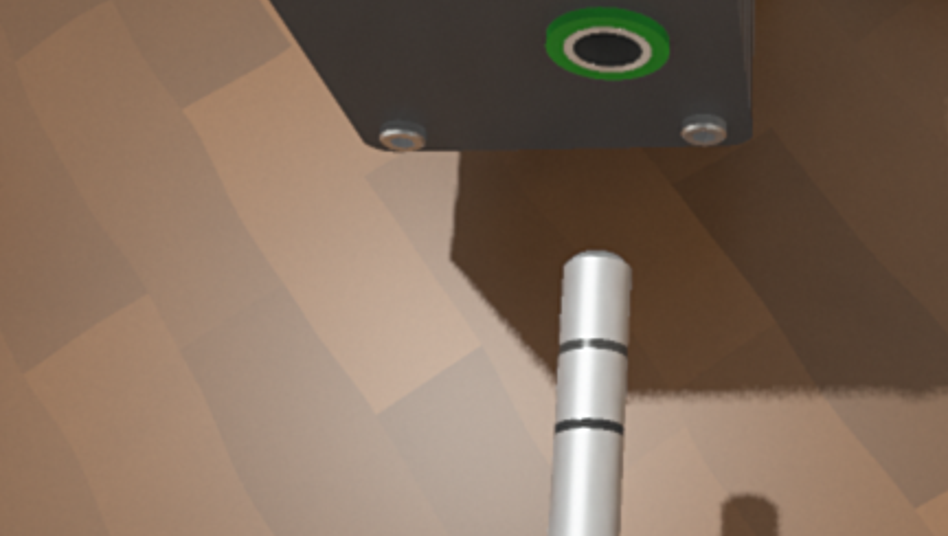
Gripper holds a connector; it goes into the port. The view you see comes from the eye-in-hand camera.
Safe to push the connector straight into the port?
Yes. It's lined up and straight, so push it straight in.
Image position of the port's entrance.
(607, 49)
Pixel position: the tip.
(598, 259)
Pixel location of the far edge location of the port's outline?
(606, 67)
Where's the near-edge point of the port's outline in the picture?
(608, 31)
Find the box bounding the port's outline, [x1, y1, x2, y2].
[572, 31, 642, 67]
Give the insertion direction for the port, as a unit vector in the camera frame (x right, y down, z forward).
[-0.02, -0.91, 0.42]
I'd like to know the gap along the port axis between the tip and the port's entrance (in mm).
23.3 mm
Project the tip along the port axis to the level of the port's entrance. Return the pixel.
(609, 50)
